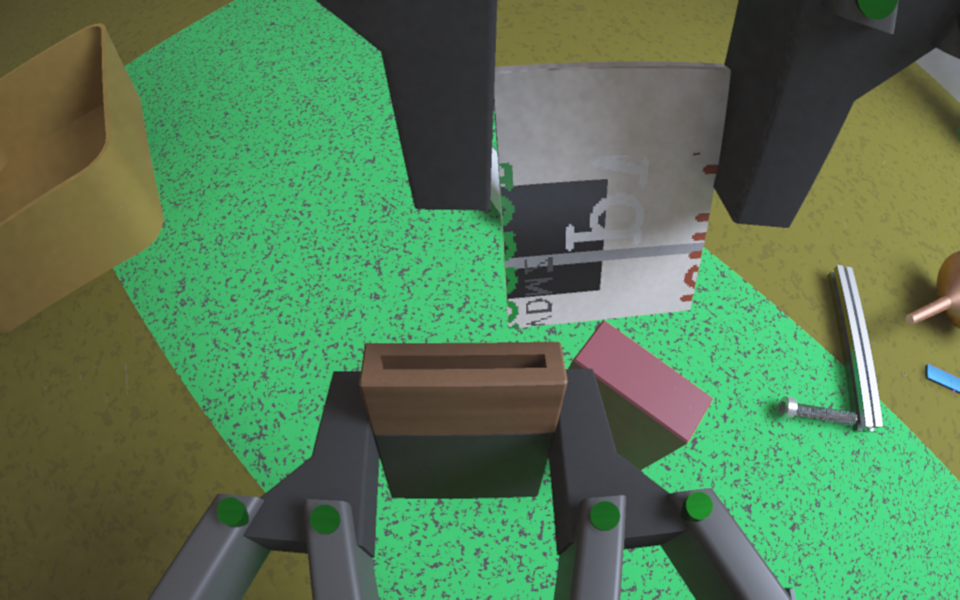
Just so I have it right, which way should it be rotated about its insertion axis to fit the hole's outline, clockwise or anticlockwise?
Clockwise
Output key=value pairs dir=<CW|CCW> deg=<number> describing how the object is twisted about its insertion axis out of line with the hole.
dir=CCW deg=2
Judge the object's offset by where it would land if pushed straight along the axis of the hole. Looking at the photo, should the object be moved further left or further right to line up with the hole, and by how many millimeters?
Further left, 17.9 mm
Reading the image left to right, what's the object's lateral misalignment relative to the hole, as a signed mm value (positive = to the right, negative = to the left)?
+17.9 mm
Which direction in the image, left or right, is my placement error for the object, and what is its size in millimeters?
Right, 17.9 mm
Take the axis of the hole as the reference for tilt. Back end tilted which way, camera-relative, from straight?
Away from the camera.
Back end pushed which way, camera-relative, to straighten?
Toward the camera.
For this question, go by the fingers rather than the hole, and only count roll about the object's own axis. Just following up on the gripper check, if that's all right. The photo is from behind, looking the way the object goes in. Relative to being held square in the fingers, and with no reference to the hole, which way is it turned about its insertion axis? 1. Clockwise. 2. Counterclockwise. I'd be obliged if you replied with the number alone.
2
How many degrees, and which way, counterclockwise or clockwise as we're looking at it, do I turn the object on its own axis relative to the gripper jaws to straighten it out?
4 degrees clockwise
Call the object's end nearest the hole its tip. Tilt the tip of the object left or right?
Left
